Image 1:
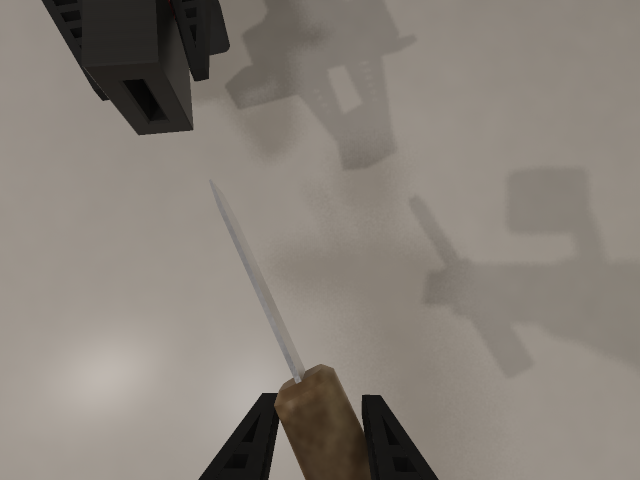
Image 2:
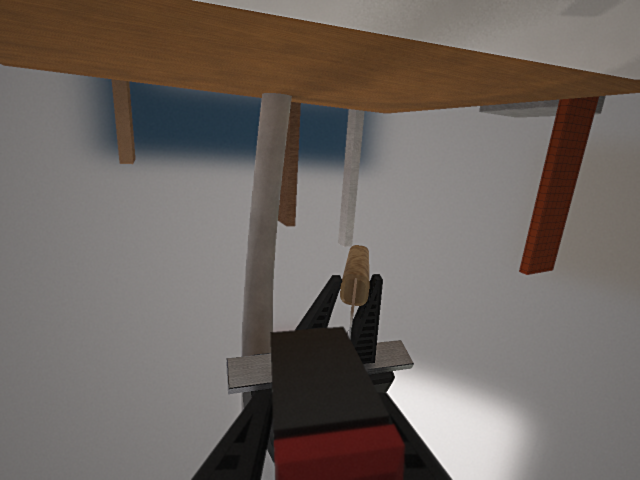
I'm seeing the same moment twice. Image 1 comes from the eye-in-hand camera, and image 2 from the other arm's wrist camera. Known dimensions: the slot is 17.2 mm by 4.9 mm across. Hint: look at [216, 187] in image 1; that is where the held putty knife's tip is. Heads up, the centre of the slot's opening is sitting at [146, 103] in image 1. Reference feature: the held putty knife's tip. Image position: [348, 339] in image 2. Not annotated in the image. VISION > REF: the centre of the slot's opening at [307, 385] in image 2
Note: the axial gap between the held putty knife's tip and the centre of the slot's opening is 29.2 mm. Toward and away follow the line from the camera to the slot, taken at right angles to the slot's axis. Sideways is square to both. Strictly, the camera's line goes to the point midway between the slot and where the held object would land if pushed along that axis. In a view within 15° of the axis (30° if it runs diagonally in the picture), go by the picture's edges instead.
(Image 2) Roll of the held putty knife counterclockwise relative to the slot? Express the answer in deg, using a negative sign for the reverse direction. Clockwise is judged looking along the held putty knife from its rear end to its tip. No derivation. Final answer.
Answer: 6
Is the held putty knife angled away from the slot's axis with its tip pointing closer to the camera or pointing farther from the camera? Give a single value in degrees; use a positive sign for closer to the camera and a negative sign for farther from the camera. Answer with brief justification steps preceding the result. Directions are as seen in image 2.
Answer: Tip at [348, 339]
50 mm back along its center line: [354, 290]
If it were straight, that would be at [323, 289]
The difference has a component of 10.3 px farther from the camera
At about 1.94 px/mm, that's 10.3 / 1.94 = 5.3 mm
Its rear end leans asin(5.3 / 50) = 6° that way, so its tip points closer to the camera
Final answer: 6
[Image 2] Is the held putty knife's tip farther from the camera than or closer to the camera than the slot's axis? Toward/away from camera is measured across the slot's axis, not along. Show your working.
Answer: Image 2: tip at [348, 339], slot at [307, 385]
Image 1: tip at [216, 187], slot at [146, 103]
Let g be the gap along the axis, d the offset away from image 2's camera, and s the offset to the right in image 2
s ≈ 15.0 mm
In image 2 it looks 10.4 mm out along the axis: 0.58 g - 0.81 d + 0.12 s = 10.4
In image 1 it looks 17.1 mm out along the axis: 0.81 g - 0.59 d - 0.03 s = 17.1
Solving: g = 29.1 mm, d = 10.2 mm
Final answer: farther
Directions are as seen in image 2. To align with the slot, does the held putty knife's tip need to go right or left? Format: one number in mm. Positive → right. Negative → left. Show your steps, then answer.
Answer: Tip at [348, 339], slot at [307, 385]
Gap along the axis ≈ 29.2 mm
Pushed straight in, it lands at [377, 396]
Its miss has a component of 61.4 px right
Scale that way ≈ 4.1 px/mm
Offset = 61.4 / 4.1 = 15.0 mm
Final answer: -15.0
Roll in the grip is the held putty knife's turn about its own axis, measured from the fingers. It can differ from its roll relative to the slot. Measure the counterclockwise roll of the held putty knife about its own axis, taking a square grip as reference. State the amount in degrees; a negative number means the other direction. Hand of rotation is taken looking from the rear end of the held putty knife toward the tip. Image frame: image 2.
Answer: 1
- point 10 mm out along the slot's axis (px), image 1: [147, 136]
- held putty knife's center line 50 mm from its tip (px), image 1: [304, 383]
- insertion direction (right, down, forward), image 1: [-0.16, -0.96, 0.24]
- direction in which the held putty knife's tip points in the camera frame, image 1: [-0.44, -0.87, 0.21]
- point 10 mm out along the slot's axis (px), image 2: [303, 362]
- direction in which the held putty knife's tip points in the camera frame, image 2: [-0.13, 0.18, -0.98]
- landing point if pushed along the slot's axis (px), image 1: [207, 86]
